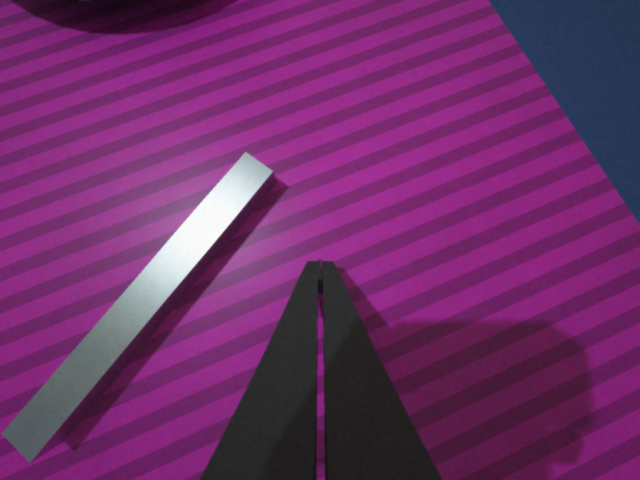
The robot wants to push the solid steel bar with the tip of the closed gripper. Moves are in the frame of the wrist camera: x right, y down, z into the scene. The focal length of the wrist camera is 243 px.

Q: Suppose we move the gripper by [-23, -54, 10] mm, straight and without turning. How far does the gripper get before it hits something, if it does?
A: About 45 mm
